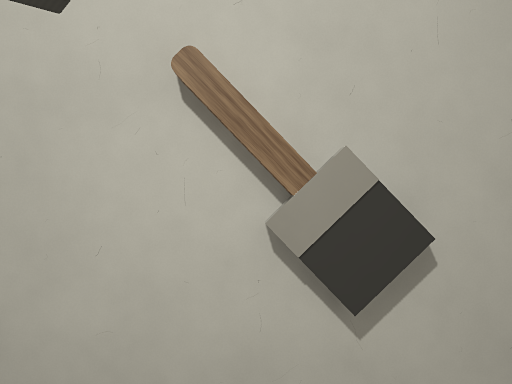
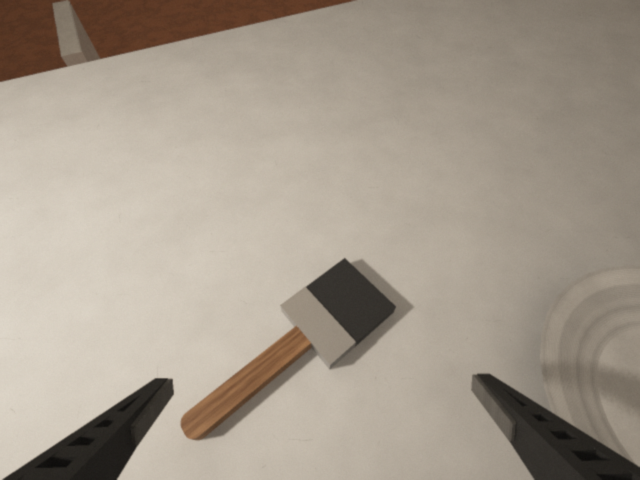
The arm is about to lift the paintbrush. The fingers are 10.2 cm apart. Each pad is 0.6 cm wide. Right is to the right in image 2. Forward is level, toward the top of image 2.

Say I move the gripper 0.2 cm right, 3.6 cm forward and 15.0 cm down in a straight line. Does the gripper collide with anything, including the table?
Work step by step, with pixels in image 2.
Path of the gripper's tip: (322, 383) to (325, 377)
Height above the table: 13.8 cm to -1.3 cm
After 12.8 cm, a finger hits the paintbrush at (250, 382).
Answer: Yes
